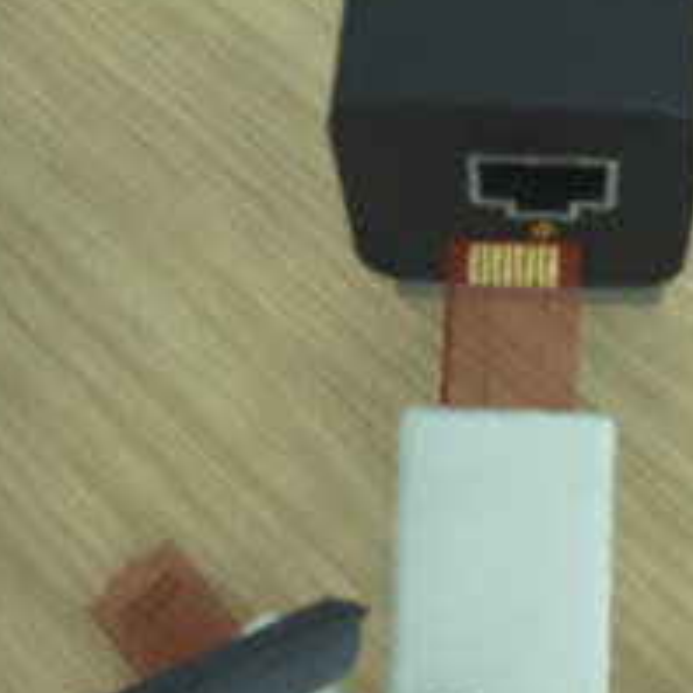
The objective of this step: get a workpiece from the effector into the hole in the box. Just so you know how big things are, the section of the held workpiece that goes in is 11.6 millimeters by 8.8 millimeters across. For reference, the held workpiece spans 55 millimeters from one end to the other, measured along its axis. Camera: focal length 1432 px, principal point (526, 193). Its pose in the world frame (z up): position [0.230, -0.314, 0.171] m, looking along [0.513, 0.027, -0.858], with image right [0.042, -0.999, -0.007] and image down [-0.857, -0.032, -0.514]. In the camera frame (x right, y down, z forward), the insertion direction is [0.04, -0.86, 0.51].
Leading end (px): (516, 246)
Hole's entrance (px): (542, 182)
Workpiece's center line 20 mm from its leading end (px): (507, 471)
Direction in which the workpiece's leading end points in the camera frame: [0.04, -0.98, 0.20]
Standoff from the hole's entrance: 6.0 mm
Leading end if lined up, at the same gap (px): (540, 239)
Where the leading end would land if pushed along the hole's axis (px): (519, 189)
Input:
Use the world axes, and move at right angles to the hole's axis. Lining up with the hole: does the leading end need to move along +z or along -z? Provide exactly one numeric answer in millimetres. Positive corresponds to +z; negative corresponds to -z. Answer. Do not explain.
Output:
+1.5
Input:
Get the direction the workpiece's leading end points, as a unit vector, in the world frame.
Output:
[0.94, 0.00, 0.33]
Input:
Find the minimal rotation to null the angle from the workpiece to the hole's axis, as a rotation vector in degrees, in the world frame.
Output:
[0, 19, 0]
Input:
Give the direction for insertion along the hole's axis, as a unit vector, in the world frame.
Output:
[1.00, 0.00, 0.00]
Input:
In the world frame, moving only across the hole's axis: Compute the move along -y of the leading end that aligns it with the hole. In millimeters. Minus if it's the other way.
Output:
+2.2
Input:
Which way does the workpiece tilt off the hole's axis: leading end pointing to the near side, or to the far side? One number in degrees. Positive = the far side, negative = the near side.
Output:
-19
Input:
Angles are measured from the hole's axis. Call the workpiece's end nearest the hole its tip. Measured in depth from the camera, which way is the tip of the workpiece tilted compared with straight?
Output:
Toward the camera
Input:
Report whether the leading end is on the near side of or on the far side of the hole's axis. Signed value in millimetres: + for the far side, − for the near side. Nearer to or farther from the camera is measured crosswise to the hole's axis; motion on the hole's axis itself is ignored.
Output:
+1.6
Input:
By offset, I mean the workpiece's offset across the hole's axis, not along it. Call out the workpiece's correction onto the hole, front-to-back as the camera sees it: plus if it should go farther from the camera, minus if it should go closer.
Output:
-1.6 mm
